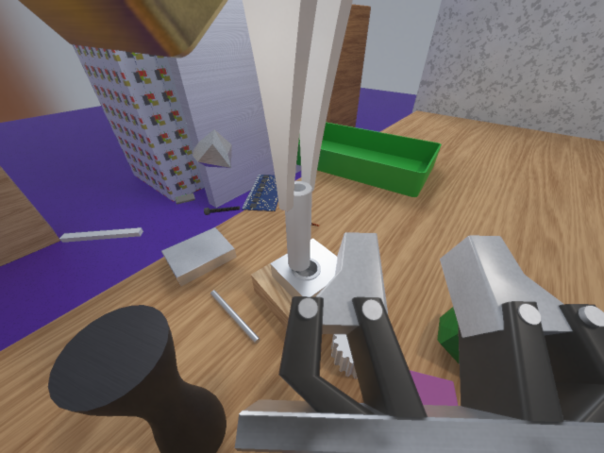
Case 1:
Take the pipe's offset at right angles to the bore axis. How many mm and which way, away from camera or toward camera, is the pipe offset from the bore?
3.8 mm away from the camera.
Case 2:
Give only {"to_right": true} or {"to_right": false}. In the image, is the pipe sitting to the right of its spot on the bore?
{"to_right": false}
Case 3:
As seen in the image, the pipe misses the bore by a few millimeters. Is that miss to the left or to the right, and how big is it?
To the left, 5.9 mm
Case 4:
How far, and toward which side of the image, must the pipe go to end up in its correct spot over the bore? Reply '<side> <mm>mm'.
right 5.9mm
